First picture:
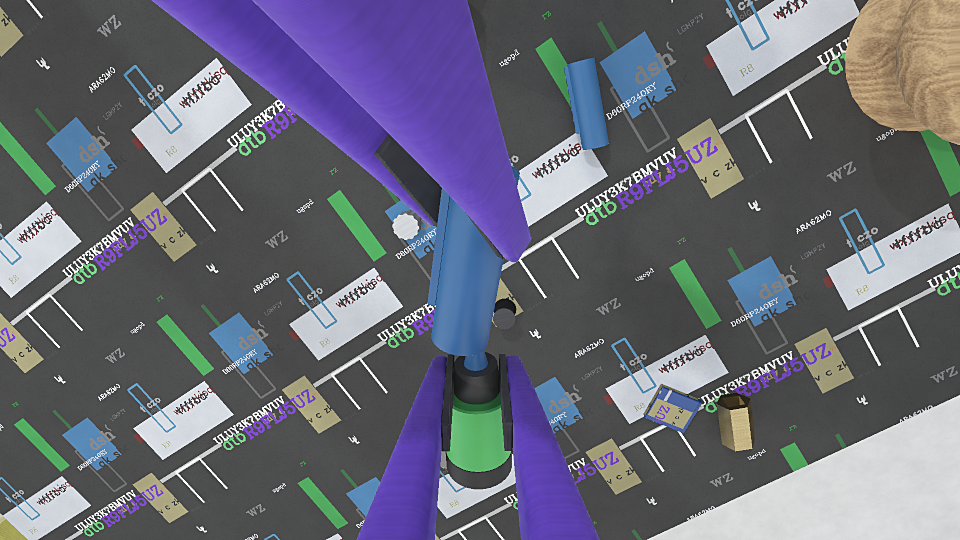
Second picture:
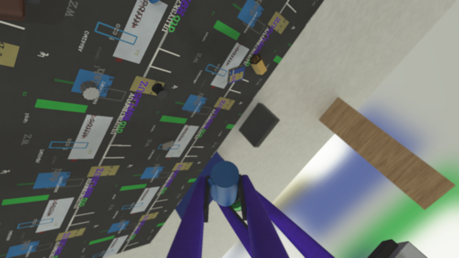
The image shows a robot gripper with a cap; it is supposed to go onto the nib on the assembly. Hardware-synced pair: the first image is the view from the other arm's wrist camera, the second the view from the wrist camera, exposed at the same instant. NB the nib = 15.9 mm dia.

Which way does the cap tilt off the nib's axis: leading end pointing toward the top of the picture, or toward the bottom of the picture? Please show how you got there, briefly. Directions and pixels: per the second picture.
Leading end at [225, 195]
50 mm back along its center line: [225, 177]
If it were straight, that would be at [215, 186]
The difference has a component of 8.7 px toward the top of the picture
At about 1.48 px/mm, that's 8.7 / 1.48 = 5.9 mm
Its rear end leans asin(5.9 / 50) = 7° that way, so its leading end points toward the bottom of the picture
Answer: down
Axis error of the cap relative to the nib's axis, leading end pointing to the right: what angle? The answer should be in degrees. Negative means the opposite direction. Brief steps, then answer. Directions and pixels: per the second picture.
Leading end at [225, 195]
50 mm back along its center line: [225, 177]
If it were straight, that would be at [215, 186]
The difference has a component of 9.4 px to the right
At about 1.45 px/mm, that's 9.4 / 1.45 = 6.5 mm
Its rear end leans asin(6.5 / 50) = 7° that way, so its leading end points to the left
Answer: -7
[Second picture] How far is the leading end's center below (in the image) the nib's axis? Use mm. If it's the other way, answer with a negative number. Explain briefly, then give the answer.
Leading end at [225, 195], nib at [231, 192]
Gap along the axis ≈ 1.7 mm
Pushed straight on, it lands at [225, 195]
Its miss has a component of 2.9 px toward the bottom of the picture
Scale that way ≈ 1.19 px/mm
Offset = 2.9 / 1.19 = 2.4 mm
Answer: 2.4
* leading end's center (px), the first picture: [459, 339]
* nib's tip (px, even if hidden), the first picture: [475, 345]
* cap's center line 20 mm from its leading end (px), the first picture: [468, 286]
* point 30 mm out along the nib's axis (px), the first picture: [472, 262]
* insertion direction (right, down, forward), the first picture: [0.02, 0.89, 0.45]
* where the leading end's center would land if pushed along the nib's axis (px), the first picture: [459, 343]
